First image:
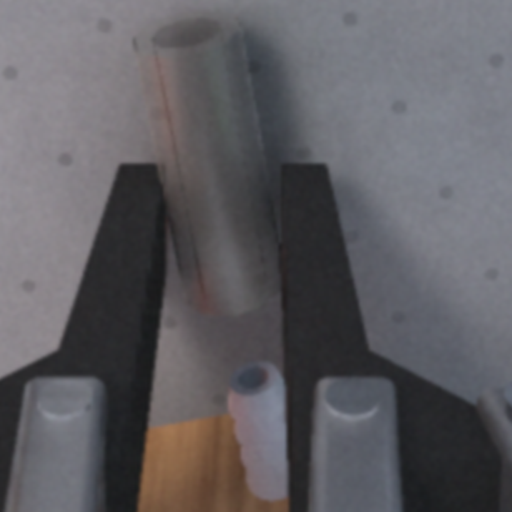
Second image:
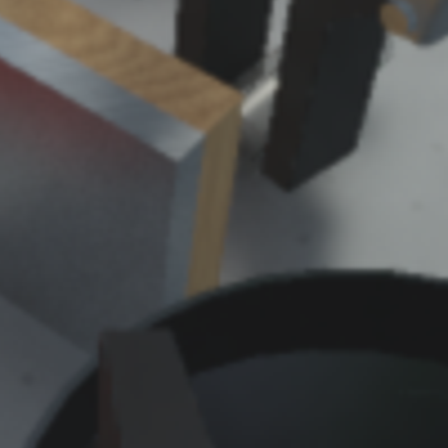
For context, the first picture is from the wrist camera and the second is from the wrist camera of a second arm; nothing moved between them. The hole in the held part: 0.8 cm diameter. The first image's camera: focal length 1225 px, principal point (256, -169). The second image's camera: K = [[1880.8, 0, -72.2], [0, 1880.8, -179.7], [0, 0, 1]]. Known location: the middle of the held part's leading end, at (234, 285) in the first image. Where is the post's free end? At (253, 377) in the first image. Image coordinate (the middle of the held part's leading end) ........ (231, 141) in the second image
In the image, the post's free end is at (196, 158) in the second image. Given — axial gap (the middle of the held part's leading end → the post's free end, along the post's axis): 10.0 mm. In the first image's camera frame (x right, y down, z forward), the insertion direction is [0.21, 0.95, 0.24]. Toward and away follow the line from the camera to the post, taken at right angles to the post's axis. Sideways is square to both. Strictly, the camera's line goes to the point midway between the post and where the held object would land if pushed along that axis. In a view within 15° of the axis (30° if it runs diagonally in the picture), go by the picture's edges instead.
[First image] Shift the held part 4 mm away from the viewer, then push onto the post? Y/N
No. That move goes the wrong way. Tilt the held part's rear end 3° to the left, pivoting on its leading end. Move the held part 4 mm toward the viewer. Then guide it straight on.
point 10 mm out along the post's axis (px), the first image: (235, 306)
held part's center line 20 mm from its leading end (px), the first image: (206, 137)
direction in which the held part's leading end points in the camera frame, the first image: [0.16, 0.96, 0.24]
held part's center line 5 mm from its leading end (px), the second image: (252, 123)
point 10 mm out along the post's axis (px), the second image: (235, 121)
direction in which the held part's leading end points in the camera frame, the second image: [-0.70, 0.41, -0.58]
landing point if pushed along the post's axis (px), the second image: (192, 178)
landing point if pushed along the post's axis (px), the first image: (252, 354)
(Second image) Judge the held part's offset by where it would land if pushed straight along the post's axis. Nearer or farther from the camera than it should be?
farther
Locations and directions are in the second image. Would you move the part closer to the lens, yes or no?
Yes
